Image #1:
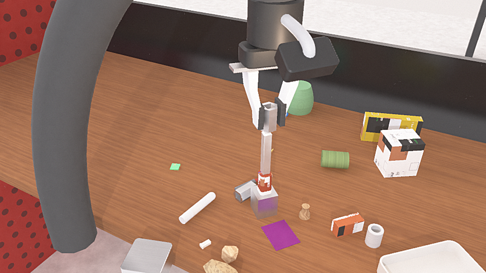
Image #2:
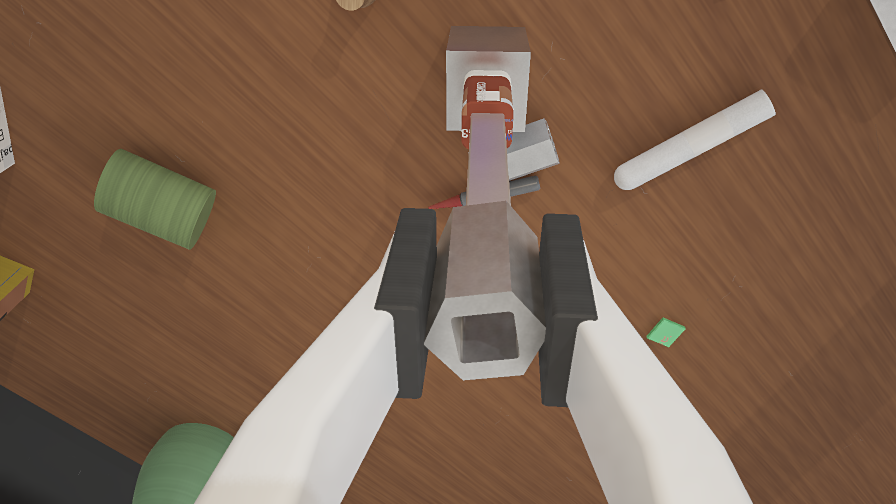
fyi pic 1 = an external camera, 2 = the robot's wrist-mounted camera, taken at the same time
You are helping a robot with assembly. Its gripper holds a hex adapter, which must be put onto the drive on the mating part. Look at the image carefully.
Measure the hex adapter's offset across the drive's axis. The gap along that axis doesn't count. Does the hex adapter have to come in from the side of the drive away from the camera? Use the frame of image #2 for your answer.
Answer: No
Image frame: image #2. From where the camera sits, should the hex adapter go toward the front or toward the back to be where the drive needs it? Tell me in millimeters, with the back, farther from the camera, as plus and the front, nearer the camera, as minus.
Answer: +3 mm
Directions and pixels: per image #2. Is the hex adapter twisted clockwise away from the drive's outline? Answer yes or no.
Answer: No
